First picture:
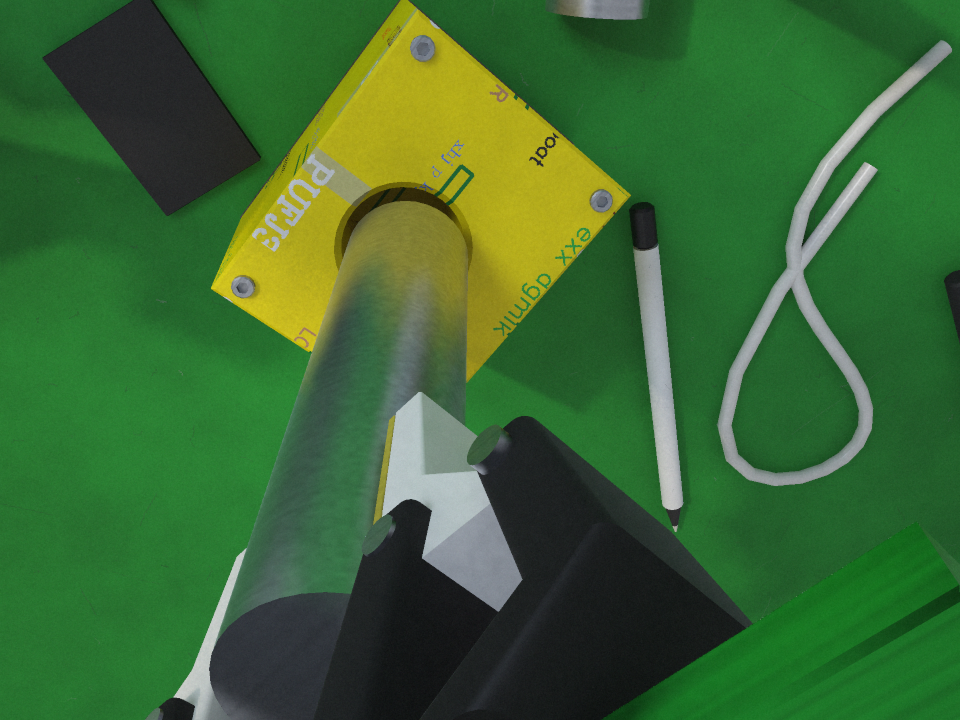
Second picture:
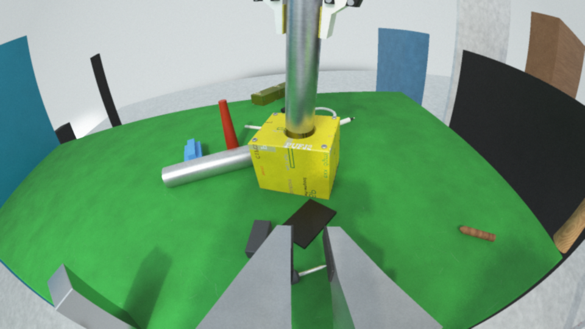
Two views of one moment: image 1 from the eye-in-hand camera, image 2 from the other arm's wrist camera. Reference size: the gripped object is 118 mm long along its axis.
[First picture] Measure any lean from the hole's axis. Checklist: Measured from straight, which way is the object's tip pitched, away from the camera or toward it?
The tip is pitched 4° toward the camera.
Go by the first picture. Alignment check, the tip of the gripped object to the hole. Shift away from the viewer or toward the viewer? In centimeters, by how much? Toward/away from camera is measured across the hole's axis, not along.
0.04 cm toward
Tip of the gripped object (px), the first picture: (407, 258)
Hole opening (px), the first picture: (404, 250)
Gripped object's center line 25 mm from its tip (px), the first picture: (399, 307)
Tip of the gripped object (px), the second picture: (299, 125)
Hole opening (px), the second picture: (299, 130)
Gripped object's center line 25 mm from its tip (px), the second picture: (300, 102)
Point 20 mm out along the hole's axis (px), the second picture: (298, 112)
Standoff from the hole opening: 0.52 cm
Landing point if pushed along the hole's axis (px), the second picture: (299, 129)
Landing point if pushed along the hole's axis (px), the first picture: (406, 251)
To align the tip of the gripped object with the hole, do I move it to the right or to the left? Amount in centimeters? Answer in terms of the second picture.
0.01 cm left
